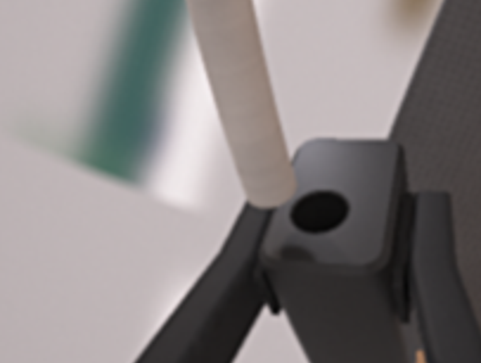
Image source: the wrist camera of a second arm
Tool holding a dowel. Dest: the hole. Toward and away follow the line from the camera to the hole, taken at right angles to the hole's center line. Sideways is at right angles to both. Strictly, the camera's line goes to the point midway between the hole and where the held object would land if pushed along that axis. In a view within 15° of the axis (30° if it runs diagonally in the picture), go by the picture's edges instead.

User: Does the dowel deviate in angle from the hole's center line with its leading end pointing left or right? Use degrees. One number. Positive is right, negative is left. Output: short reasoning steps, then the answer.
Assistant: Leading end at (271, 191)
30 mm back along its center line: (235, 65)
If it were straight, that would be at (235, 65)
The difference has a component of 0.0 px left
At about 5.59 px/mm, that's 0.0 / 5.59 = 0.0 mm
Its back end leans asin(0.0 / 30) = 0° that way
Final answer: 0
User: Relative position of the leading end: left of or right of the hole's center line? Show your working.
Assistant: Leading end at (271, 191), hole at (319, 211)
Gap along the axis ≈ 8.1 mm
Pushed straight in, it lands at (281, 218)
Its miss has a component of 39.2 px left
Scale that way ≈ 4.58 px/mm
Offset = 39.2 / 4.58 = 8.6 mm
Final answer: left
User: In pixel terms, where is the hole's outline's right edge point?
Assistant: (347, 202)
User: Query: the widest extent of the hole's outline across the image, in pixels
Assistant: 57
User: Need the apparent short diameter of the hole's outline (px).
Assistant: 41
